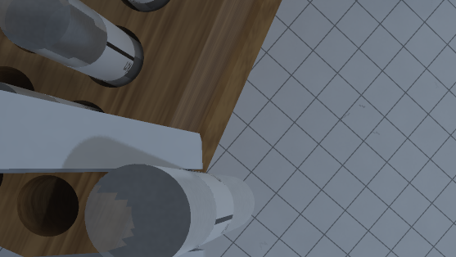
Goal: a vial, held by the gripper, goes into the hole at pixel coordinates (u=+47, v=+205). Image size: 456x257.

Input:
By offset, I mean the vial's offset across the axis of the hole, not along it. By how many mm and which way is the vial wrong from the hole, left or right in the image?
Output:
44.9 mm right

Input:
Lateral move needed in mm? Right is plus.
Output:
-44.9 mm

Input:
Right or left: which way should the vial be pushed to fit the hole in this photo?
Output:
It should be pushed to the left.

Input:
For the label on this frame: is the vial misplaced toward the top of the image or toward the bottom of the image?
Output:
Top

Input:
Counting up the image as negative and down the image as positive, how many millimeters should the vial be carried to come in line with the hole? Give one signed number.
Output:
+0.9 mm

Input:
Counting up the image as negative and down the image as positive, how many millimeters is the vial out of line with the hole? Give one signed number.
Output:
-0.9 mm
